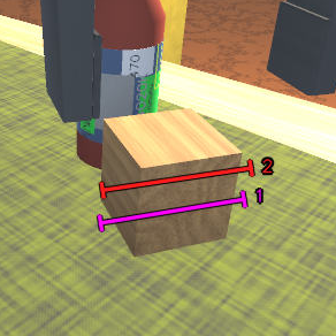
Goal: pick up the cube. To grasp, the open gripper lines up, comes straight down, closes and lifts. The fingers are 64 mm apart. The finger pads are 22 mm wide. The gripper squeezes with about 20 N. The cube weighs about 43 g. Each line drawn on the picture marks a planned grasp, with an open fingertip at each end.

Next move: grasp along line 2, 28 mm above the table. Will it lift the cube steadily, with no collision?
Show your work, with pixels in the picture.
Open fingertips: [102, 190] and [251, 168]
Way in: clear.
The fingers overlap it by 13 mm from their tips.
Width at the pads: 41 mm
Once gripped, the pads press on it head-on.
Weight: about 43 g
Center of mass: [164, 178], 14 mm horizontally from the middle of where it's gripped
The pads can hold that.
Answer: Yes.
